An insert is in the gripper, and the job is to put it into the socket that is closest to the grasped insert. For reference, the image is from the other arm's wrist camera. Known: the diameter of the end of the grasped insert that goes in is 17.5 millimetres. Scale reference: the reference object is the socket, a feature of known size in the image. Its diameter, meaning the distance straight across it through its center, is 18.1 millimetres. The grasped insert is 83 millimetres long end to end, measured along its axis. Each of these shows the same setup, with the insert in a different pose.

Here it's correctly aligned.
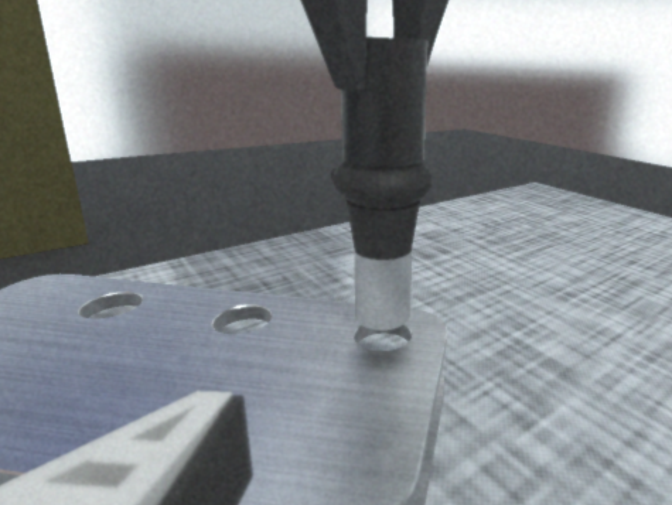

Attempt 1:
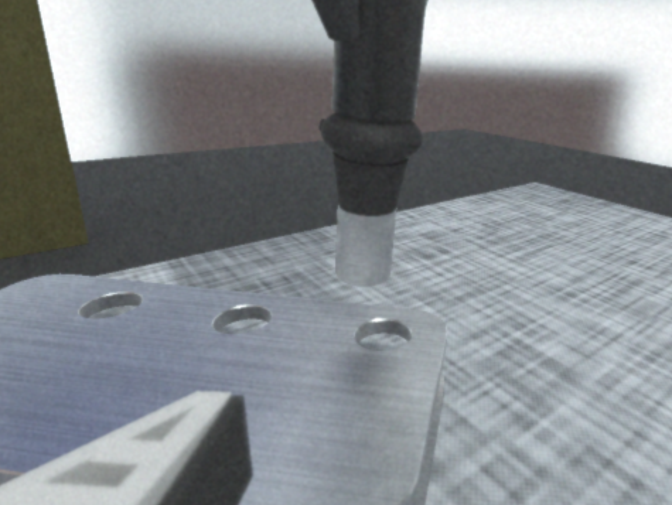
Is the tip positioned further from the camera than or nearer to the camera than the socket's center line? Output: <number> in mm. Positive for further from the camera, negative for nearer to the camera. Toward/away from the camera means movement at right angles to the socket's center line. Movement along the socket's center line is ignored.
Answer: 5
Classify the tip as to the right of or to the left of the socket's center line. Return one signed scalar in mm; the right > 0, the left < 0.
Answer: -6
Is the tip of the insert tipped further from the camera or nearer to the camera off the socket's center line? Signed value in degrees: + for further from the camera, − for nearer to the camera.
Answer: 3.8
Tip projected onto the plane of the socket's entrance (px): (363, 326)
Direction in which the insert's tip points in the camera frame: [-0.12, 0.93, 0.36]

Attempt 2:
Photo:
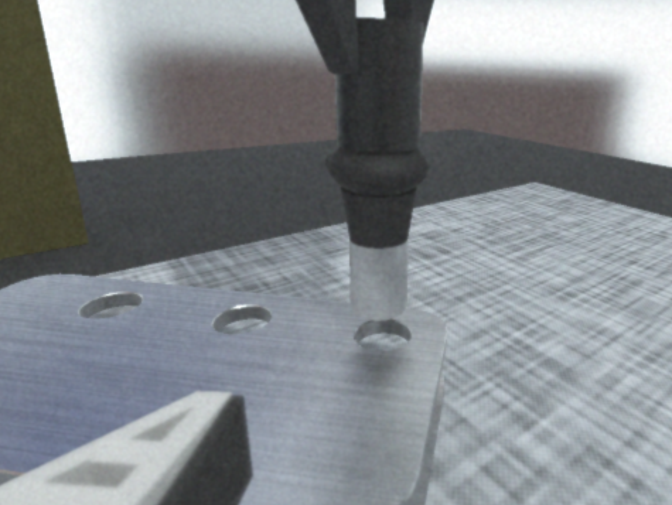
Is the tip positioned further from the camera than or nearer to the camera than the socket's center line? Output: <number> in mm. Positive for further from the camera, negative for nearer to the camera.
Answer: -1
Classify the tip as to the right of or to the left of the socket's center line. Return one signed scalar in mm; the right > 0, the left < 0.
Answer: -1
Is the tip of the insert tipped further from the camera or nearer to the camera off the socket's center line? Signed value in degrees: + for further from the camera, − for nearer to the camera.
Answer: 0.0
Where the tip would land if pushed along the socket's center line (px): (379, 336)
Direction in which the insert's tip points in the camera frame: [-0.04, 0.95, 0.31]
